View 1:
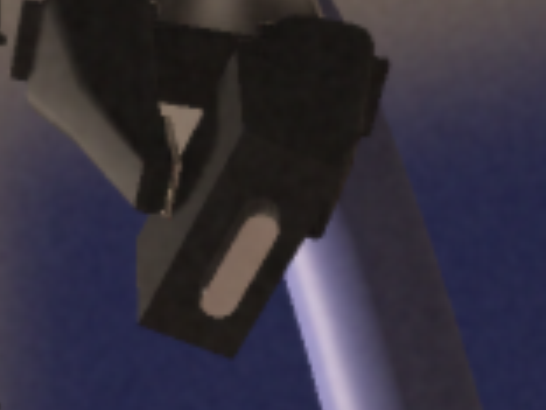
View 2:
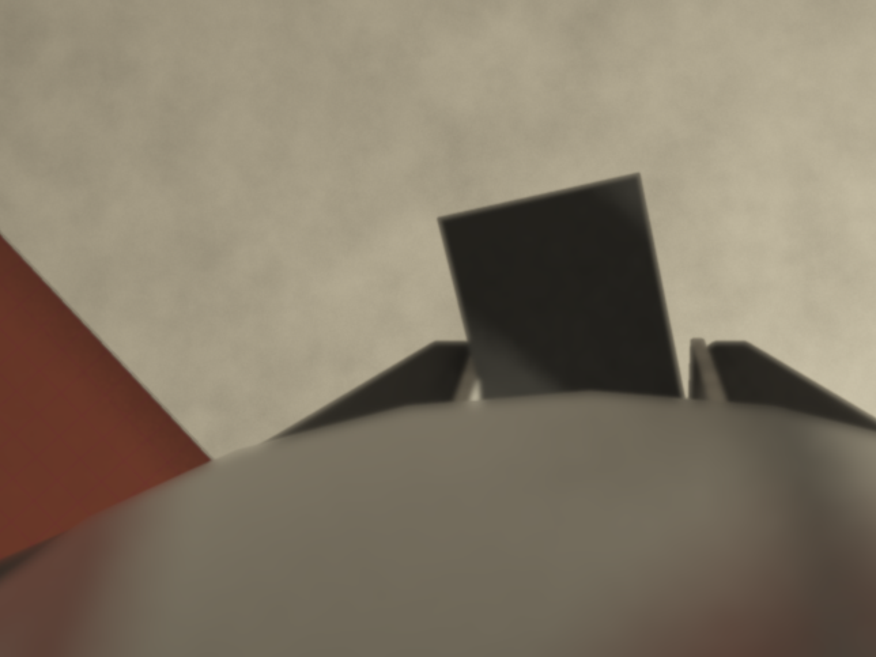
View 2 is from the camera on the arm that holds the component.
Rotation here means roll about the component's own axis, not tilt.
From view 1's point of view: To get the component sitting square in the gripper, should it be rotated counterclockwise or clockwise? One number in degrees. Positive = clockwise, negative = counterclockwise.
-12
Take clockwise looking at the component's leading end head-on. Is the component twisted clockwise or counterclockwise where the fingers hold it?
clockwise
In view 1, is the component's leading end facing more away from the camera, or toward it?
toward
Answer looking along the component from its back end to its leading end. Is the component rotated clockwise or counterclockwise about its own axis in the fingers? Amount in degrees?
counterclockwise, 12 degrees
